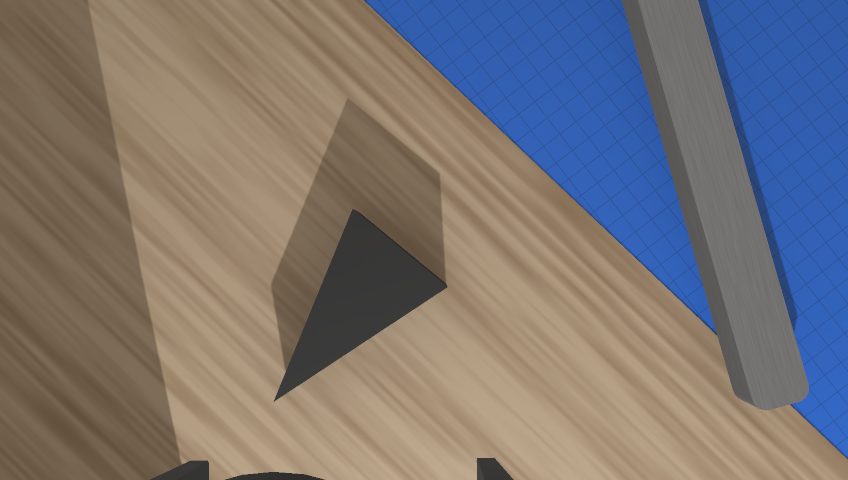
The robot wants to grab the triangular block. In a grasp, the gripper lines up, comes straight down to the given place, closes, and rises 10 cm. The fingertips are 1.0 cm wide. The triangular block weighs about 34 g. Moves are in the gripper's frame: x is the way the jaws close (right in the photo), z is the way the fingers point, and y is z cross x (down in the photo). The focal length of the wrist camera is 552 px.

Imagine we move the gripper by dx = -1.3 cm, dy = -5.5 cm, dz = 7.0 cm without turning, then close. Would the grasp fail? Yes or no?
Yes

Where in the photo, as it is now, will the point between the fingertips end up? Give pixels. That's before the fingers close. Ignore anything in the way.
(336, 265)

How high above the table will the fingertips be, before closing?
0.8 cm
